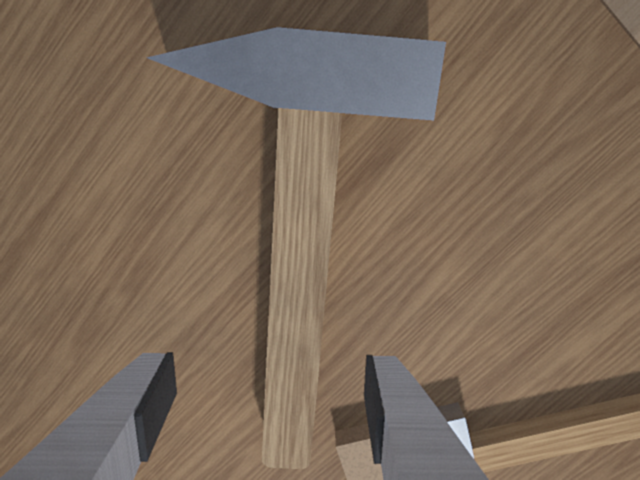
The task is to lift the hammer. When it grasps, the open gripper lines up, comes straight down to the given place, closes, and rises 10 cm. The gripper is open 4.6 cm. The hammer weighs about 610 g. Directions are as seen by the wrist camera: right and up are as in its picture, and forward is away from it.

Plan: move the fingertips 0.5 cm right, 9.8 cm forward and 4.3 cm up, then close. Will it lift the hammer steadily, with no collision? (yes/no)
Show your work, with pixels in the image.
Open fingertips: (252, 215) and (355, 216)
Their height above the table: 1.3 cm
Way in: clear.
The fingers overlap it by 0.8 cm from their tips.
Width at the pads: 2.5 cm
Once gripped, the pads press on it head-on.
Weight: about 610 g
Center of mass: (319, 99), 5.1 cm horizontally from the middle of where it's gripped
That's more twist than the pads can resist.
Answer: no
